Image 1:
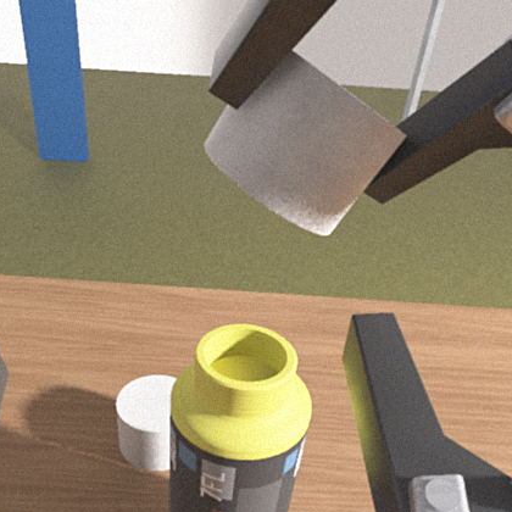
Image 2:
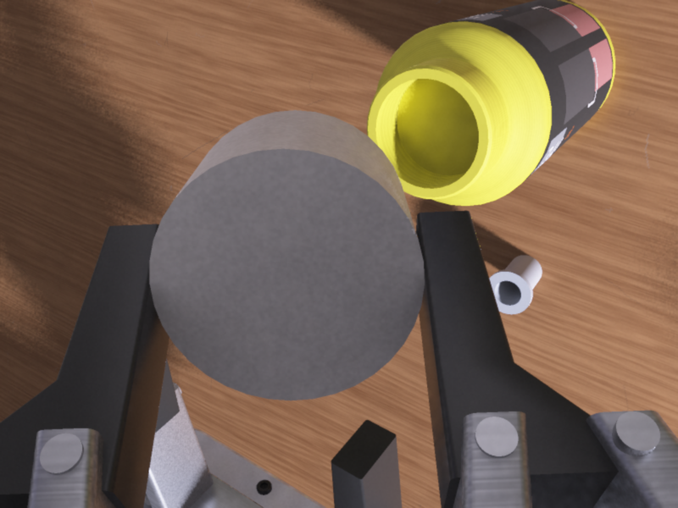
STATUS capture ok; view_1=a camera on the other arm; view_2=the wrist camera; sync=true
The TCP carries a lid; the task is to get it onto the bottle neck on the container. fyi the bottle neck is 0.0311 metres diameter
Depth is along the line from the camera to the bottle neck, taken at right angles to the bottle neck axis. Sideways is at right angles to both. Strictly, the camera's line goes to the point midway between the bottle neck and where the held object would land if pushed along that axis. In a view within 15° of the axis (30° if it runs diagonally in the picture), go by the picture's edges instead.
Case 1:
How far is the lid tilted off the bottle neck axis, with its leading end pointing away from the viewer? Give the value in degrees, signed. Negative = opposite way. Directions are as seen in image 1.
-10
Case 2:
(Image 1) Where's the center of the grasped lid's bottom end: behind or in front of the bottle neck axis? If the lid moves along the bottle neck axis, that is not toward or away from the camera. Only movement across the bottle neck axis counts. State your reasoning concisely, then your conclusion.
Image 1: leading end at [268, 187], bottle neck at [245, 353]
Image 2: leading end at [297, 218], bottle neck at [425, 135]
Let g be the gap along the axis, d the offset away from image 1's camera, and s the offset to the right in image 1
s ≈ 0.6 mm
In image 1 it looks 40.3 mm out along the axis: 0.77 g + 0.63 d = 40.3
In image 2 it looks 25.4 mm out along the axis: 0.45 g - 0.66 d - 0.61 s = 25.4
Solving: g = 54.1 mm, d = -2.2 mm
Final answer: In front
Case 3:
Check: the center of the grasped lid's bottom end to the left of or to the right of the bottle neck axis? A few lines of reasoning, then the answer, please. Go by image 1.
Leading end at [268, 187], bottle neck at [245, 353]
Gap along the axis ≈ 53.9 mm
Pushed straight on, it lands at [247, 358]
Its miss has a component of 2.0 px to the right
Scale that way ≈ 3.31 px/mm
Offset = 2.0 / 3.31 = 0.6 mm
Final answer: Right
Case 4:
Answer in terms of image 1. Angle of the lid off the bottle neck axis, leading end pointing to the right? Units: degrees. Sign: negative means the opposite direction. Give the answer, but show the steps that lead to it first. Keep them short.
Leading end at [268, 187]
20 mm back along its center line: [319, 113]
If it were straight, that would be at [278, 100]
The difference has a component of 43.0 px to the right
At about 4.53 px/mm, that's 43.0 / 4.53 = 9.5 mm
Its rear end leans asin(9.5 / 20) = 28° that way, so its leading end points to the left
Final answer: -28
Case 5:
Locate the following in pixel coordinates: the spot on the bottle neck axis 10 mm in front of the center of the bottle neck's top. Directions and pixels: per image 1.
[249, 327]
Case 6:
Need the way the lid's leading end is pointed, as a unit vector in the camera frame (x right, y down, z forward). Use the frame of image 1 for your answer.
[-0.54, 0.71, 0.46]
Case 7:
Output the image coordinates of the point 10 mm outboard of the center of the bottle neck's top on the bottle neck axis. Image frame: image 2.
[407, 145]
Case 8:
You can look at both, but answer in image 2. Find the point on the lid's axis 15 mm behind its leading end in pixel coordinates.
[292, 251]
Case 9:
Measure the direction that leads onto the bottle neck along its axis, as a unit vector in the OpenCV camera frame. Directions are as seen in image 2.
[0.50, -0.35, 0.79]
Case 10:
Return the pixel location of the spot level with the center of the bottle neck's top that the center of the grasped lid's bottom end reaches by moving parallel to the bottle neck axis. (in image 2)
[425, 145]
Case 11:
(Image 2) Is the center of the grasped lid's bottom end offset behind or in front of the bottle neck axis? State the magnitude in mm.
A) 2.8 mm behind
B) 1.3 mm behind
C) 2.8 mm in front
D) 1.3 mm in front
B
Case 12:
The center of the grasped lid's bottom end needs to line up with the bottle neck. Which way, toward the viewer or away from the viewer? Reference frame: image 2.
Toward
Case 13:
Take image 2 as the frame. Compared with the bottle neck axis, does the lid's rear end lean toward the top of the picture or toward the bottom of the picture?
Down
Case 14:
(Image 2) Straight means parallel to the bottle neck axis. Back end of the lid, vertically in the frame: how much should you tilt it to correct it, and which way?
14°, up
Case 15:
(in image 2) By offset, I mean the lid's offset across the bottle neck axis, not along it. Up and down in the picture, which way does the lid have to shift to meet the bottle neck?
Up
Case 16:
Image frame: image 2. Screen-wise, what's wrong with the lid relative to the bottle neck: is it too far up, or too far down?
It's too far down on the screen.
